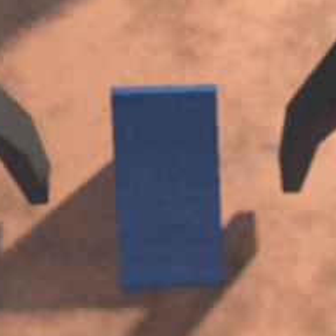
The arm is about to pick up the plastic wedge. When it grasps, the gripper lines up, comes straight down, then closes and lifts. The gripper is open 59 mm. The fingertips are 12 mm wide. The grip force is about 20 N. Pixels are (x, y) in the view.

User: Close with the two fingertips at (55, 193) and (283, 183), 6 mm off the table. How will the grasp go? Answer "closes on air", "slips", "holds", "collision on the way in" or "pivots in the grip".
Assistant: holds
